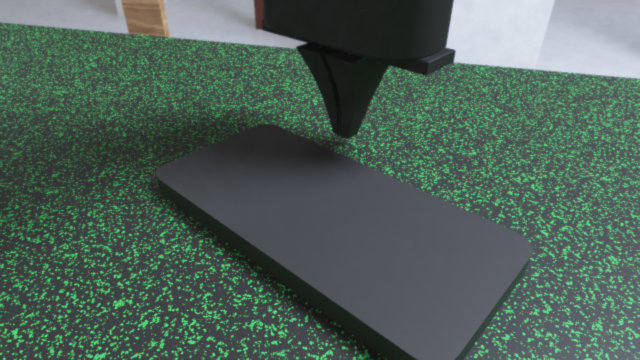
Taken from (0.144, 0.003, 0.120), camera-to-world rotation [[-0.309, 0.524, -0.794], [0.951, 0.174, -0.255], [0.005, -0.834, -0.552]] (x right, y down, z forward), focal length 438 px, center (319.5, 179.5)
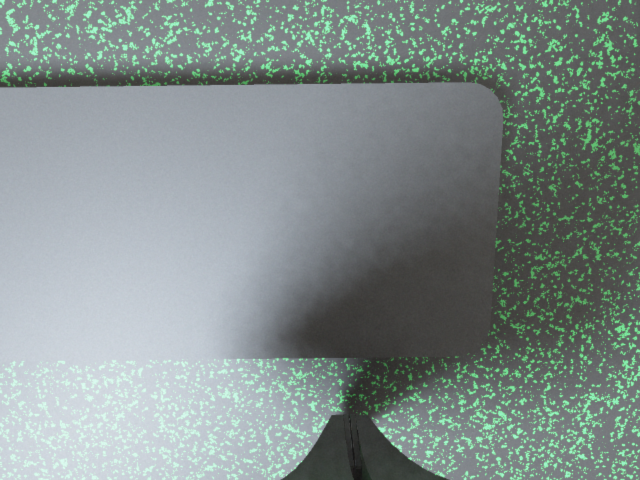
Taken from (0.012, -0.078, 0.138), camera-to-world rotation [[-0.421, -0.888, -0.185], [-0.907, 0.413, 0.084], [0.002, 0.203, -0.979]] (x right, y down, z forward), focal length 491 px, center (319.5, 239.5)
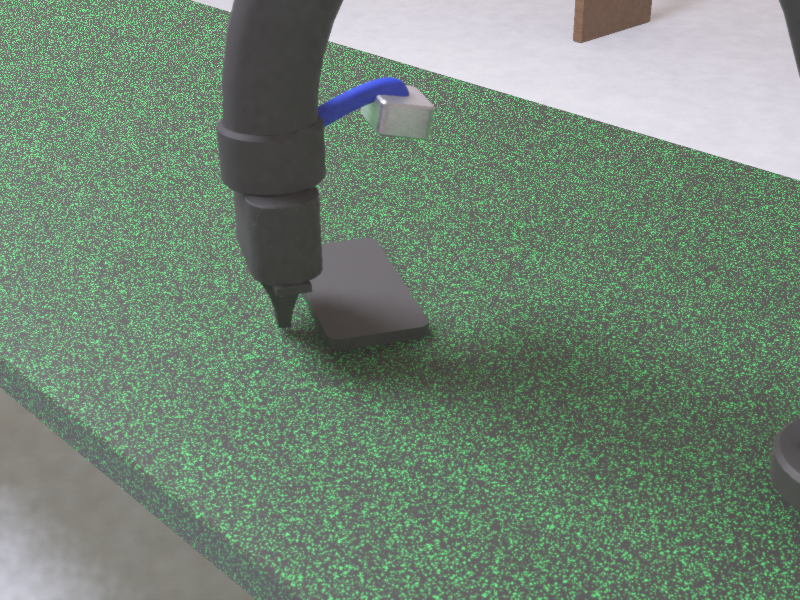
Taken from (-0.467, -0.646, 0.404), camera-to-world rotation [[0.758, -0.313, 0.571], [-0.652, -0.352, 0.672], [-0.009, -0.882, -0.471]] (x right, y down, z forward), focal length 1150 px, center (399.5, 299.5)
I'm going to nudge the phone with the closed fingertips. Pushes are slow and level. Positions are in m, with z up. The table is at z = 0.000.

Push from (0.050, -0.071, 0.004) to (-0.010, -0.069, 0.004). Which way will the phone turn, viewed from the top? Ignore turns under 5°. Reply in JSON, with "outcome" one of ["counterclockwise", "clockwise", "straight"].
{"outcome": "clockwise"}
